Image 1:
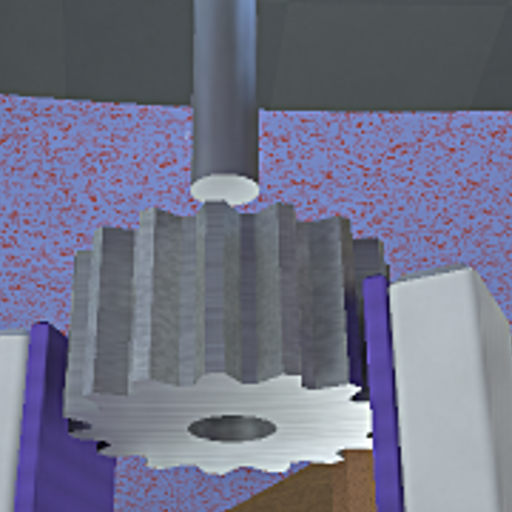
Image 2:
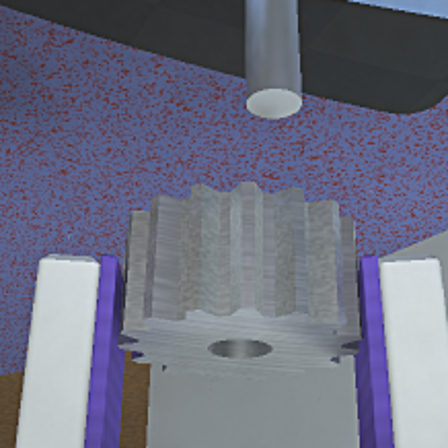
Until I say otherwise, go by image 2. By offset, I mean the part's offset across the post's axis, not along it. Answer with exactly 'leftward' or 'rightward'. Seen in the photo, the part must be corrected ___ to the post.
rightward

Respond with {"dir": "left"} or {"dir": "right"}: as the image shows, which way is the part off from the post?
{"dir": "left"}

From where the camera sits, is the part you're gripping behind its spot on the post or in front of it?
Behind

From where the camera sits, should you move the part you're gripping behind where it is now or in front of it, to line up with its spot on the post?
In front
